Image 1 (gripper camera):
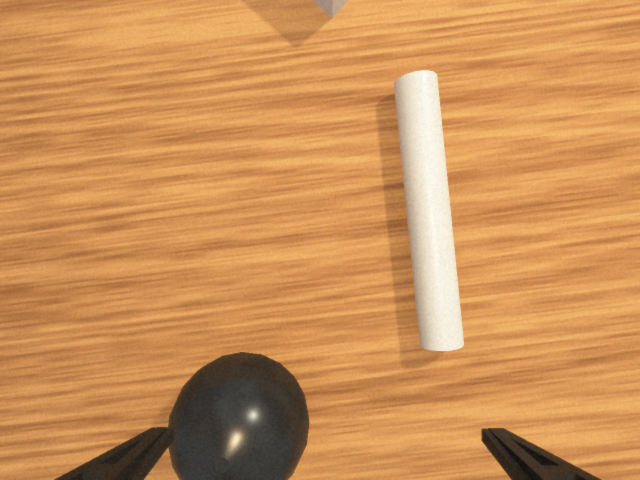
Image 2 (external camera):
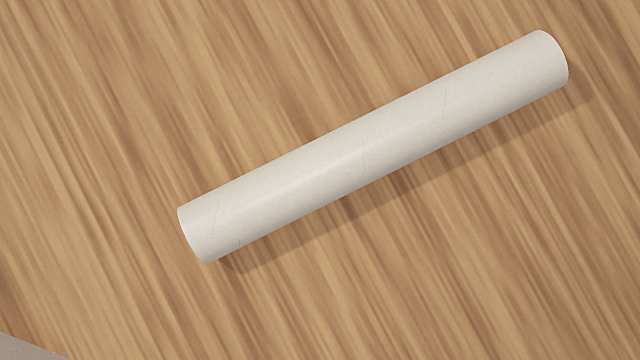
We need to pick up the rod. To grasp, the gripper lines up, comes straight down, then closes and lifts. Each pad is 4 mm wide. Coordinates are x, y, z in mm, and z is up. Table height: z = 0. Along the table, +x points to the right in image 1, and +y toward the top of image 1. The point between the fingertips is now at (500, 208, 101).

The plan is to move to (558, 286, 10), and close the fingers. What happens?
It's held firmly, and lifts cleanly.
